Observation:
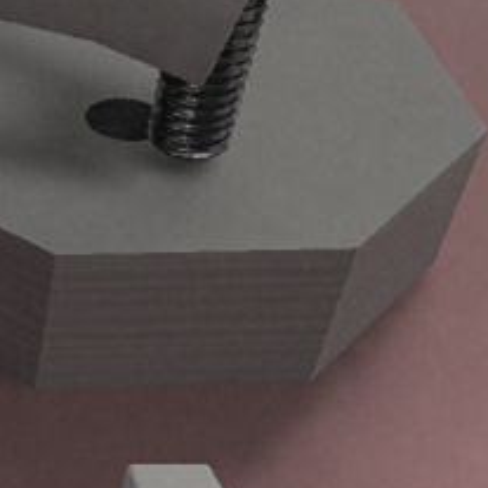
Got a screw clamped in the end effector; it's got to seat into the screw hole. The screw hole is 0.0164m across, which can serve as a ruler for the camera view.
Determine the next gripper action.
Move the screw 12 mm left and 11 mm away from the camera. Then push it straight in.
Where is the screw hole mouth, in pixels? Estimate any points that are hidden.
[126, 119]
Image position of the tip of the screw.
[188, 138]
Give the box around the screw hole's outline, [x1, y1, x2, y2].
[85, 98, 168, 141]
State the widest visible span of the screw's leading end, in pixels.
78 px
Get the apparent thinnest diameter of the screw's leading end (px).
41 px
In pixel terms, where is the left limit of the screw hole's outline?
[85, 113]
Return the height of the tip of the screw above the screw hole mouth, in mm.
4 mm
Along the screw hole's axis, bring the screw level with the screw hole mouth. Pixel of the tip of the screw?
[183, 157]
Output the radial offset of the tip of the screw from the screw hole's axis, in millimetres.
17 mm
